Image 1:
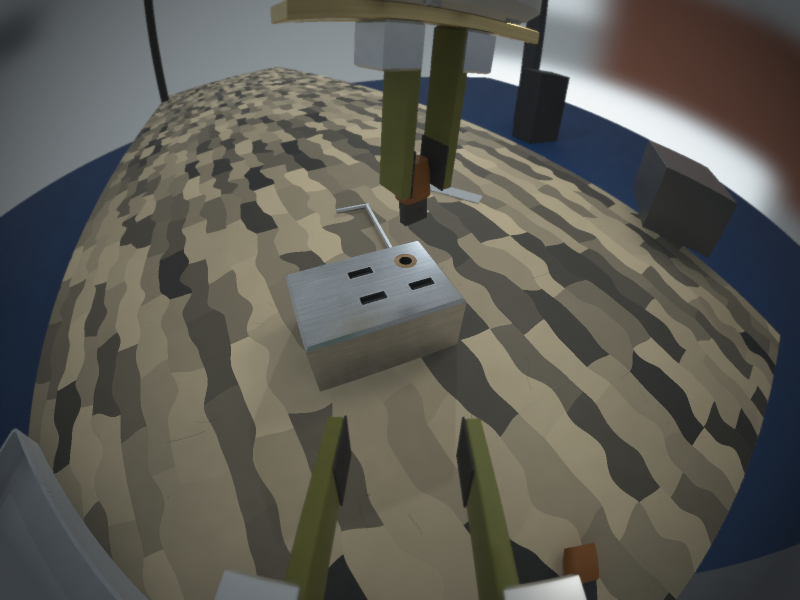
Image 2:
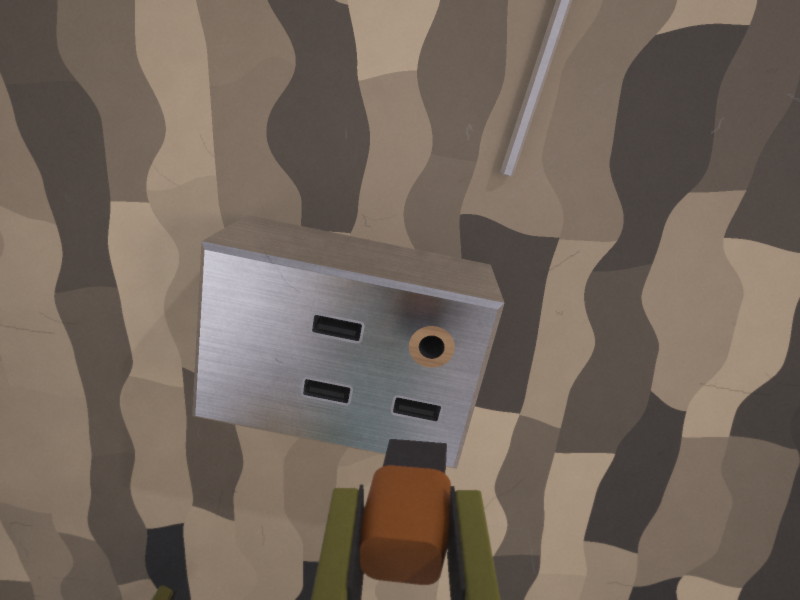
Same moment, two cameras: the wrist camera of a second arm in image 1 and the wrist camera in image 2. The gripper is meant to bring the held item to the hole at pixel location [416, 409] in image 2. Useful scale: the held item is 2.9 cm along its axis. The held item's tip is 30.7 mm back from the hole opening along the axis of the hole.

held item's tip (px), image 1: (413, 220)
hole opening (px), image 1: (421, 283)
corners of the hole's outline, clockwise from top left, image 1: (407, 283), (430, 277), (435, 283), (412, 290)
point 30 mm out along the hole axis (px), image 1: (425, 232)
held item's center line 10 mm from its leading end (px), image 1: (413, 200)
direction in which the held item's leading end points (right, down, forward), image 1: [0.06, 0.69, 0.72]
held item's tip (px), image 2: (417, 449)
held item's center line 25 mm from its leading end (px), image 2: (403, 540)
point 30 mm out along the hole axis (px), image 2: (412, 485)
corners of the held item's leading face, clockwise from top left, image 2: (389, 437), (447, 442), (446, 460), (389, 456)
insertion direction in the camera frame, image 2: [0.06, -0.35, 0.93]
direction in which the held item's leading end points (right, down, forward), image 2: [0.13, -0.32, 0.94]
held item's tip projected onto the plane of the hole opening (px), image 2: (421, 377)
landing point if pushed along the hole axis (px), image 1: (411, 271)
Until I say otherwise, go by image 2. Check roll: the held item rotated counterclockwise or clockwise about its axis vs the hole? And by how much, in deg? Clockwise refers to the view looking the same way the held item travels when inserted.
counterclockwise, 11°
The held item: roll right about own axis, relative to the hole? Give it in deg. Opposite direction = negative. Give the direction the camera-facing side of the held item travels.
-11
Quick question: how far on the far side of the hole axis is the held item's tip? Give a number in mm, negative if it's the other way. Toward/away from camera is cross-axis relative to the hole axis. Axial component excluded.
-10
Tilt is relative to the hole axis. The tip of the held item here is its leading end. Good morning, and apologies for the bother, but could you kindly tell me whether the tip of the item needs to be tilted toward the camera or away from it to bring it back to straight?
Toward
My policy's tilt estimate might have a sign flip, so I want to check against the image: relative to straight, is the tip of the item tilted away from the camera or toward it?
The tip is tilted away from the camera.
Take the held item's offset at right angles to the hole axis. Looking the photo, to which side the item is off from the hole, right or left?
Right
